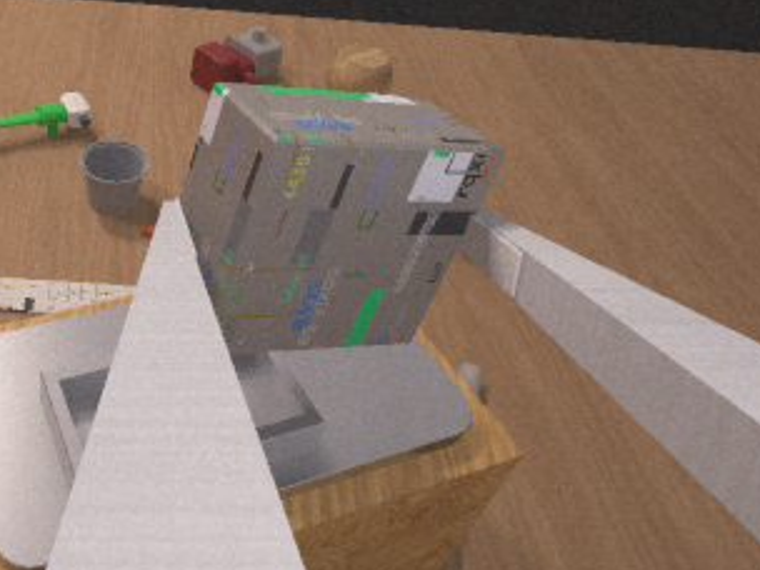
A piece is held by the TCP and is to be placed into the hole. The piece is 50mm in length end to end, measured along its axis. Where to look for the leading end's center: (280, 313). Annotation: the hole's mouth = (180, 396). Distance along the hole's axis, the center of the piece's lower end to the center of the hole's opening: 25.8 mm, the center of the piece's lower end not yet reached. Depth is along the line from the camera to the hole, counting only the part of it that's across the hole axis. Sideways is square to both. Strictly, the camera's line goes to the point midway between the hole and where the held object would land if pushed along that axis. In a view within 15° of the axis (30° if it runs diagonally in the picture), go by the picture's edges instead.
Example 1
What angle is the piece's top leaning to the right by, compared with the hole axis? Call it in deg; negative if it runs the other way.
5

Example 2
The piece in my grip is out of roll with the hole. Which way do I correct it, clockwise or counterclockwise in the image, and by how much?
Counterclockwise, by 3°.

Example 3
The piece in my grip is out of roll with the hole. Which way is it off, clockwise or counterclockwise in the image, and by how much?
Clockwise, by 3°.

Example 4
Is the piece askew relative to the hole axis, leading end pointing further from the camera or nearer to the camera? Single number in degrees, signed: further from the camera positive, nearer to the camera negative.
-13

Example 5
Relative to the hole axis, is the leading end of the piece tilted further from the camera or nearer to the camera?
nearer

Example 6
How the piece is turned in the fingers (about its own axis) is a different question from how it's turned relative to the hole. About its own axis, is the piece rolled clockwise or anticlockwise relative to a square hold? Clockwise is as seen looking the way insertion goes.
anticlockwise

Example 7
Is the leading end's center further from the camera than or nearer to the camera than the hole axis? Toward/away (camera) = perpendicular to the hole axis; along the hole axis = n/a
further

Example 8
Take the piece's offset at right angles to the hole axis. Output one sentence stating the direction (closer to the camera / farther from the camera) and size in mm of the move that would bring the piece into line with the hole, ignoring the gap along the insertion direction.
Move it 11.5 mm closer to the camera.
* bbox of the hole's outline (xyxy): [58, 330, 305, 476]
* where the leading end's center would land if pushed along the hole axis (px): (259, 381)
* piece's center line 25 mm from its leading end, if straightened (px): (304, 233)
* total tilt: 14°
